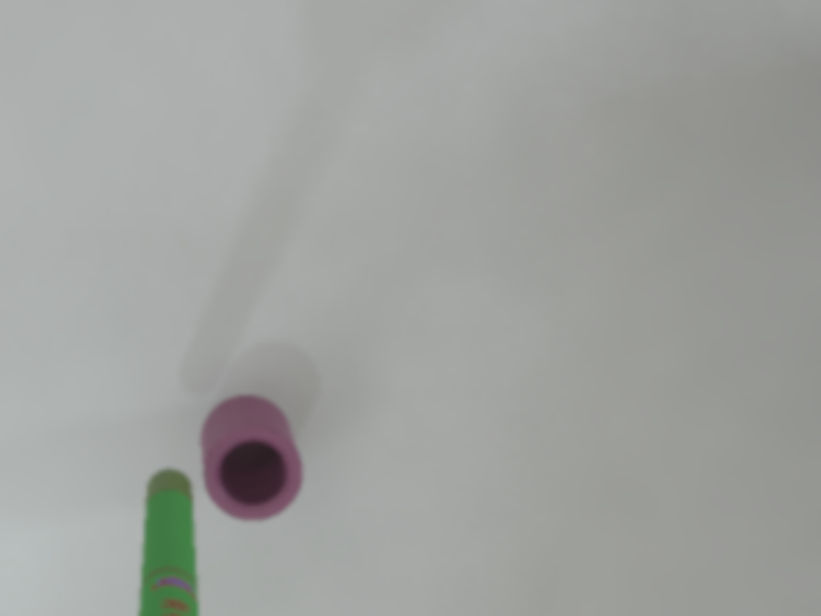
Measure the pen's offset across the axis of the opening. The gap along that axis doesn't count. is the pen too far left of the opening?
yes
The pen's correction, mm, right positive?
18.3 mm
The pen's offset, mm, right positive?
-18.3 mm
